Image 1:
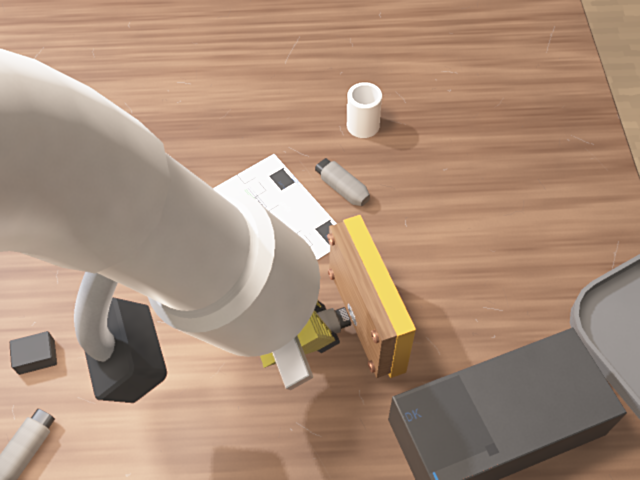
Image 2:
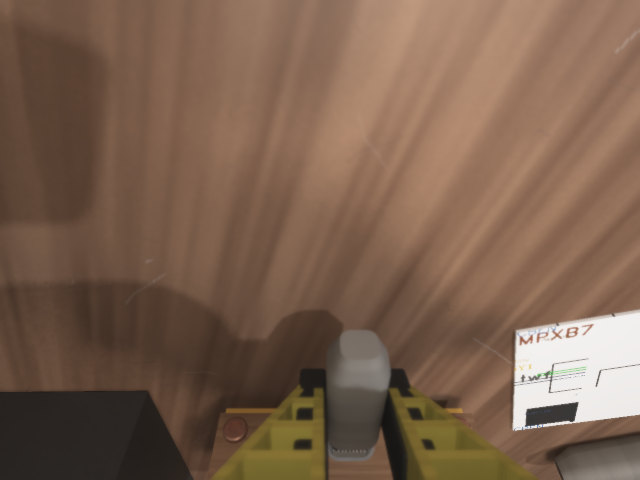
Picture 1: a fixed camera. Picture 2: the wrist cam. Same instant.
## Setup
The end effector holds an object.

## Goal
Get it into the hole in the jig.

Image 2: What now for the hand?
It's lined up and straight, so push it straight in.
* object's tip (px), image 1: (347, 316)
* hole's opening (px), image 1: (352, 314)
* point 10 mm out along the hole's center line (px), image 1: (336, 320)
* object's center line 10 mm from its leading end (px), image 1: (331, 321)
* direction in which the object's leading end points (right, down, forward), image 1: [0.94, -0.30, 0.17]
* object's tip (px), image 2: (350, 438)
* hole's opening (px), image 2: (349, 443)
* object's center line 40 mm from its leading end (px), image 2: (359, 349)
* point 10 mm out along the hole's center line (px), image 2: (351, 425)
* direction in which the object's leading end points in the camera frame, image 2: [0.00, 0.79, 0.62]
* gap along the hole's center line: 2.6 mm
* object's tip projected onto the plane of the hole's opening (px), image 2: (350, 443)
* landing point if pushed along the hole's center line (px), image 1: (352, 314)
